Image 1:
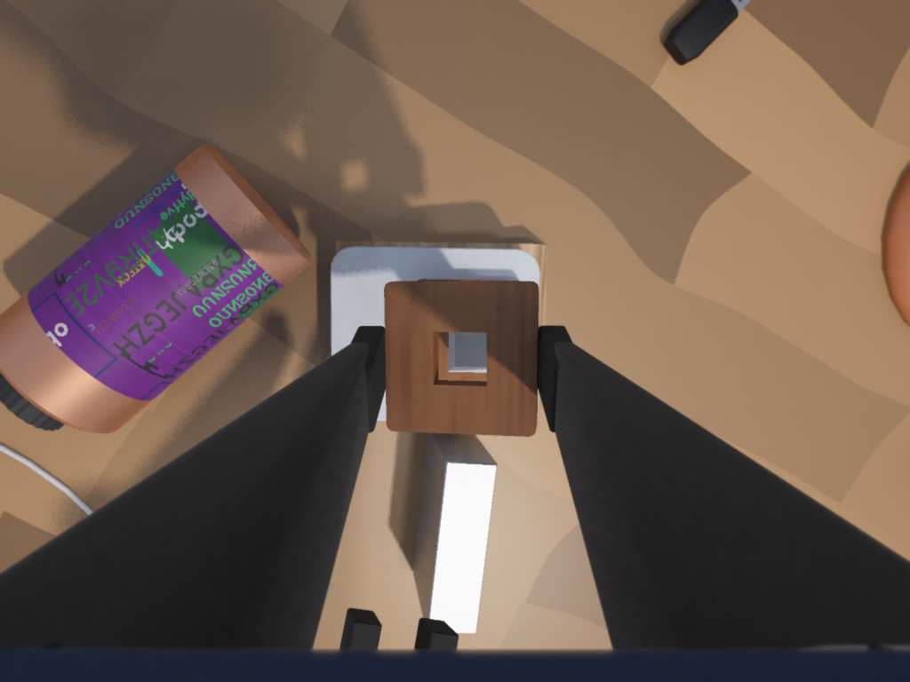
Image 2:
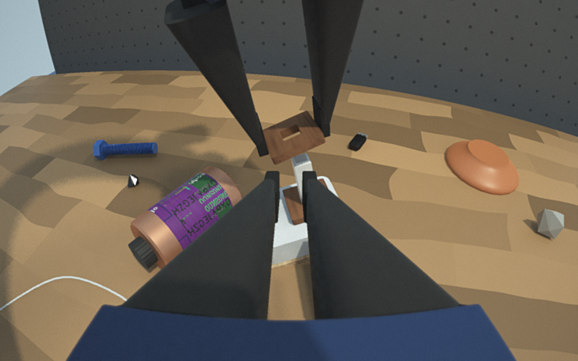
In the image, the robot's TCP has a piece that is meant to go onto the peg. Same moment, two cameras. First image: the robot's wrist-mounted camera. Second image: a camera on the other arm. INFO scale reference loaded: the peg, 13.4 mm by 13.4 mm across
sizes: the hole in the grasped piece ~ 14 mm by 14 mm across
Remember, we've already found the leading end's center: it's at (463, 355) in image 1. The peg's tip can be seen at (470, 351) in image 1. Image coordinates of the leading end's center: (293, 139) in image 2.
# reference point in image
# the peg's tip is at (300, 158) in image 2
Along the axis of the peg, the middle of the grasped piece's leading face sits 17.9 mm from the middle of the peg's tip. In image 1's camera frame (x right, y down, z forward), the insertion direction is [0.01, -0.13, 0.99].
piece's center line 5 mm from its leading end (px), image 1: (460, 357)
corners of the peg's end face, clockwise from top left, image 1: (455, 335), (486, 335), (486, 367), (454, 366)
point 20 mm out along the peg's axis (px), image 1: (471, 361)
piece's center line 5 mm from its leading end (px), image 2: (291, 134)
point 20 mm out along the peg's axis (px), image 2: (296, 137)
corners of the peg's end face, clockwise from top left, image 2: (293, 156), (304, 153), (307, 160), (296, 163)
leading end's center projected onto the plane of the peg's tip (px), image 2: (297, 158)
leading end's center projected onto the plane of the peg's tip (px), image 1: (463, 346)

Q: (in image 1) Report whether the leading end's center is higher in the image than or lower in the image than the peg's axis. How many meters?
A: higher, 0.0014 m

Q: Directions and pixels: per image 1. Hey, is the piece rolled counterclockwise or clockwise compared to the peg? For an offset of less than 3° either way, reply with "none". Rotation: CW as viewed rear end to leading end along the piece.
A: none

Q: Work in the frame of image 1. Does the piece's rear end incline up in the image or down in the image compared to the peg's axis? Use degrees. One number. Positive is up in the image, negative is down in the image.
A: 0

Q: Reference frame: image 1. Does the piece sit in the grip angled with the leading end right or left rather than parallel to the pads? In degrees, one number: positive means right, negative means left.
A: 9

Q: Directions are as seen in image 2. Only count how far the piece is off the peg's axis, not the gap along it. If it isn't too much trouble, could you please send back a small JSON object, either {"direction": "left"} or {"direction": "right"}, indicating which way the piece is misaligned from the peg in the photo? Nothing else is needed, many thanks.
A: {"direction": "left"}

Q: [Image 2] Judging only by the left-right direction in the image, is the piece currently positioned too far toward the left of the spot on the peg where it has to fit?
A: Yes
